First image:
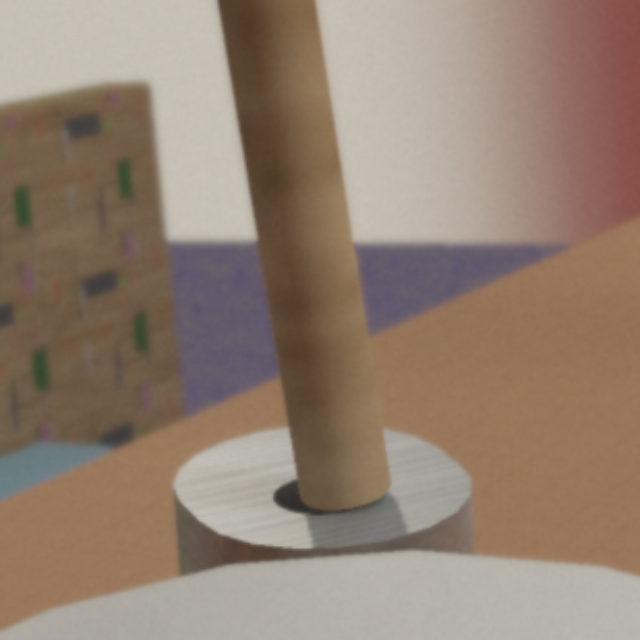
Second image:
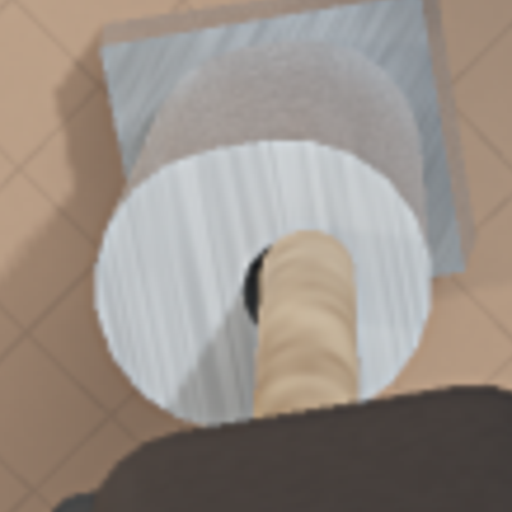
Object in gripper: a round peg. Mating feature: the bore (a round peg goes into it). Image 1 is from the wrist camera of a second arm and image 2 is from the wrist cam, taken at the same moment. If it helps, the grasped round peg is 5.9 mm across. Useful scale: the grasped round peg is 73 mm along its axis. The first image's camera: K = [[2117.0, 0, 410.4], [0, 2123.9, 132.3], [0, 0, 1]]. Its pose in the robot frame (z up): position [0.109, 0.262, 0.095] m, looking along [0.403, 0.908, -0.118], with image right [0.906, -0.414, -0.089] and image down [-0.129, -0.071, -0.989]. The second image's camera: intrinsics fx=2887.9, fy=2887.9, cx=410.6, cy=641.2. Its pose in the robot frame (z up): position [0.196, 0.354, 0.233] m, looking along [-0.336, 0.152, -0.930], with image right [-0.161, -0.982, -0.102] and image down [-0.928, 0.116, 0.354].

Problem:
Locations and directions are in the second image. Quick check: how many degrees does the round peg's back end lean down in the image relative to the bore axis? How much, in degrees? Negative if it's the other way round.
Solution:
6
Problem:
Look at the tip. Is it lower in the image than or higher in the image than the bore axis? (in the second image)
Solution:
Higher
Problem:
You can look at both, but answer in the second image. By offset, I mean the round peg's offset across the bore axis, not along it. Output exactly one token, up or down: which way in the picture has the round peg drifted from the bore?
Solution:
up
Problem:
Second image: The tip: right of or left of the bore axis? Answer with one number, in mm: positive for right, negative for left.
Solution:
1
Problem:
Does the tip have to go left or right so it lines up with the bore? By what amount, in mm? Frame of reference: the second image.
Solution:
Left, 1 mm
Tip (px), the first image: [345, 489]
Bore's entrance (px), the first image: [325, 494]
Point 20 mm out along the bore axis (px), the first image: [309, 192]
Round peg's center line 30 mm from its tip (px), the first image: [272, 35]
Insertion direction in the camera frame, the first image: [0.04, 0.97, 0.22]
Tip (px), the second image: [308, 274]
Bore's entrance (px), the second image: [296, 291]
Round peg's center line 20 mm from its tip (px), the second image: [307, 388]
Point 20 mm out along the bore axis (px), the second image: [286, 370]
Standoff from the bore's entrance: 0 mm
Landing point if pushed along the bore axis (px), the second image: [308, 273]
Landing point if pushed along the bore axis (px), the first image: [346, 496]
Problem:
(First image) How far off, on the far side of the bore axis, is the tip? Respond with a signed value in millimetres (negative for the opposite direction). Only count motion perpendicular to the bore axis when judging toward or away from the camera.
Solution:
-1
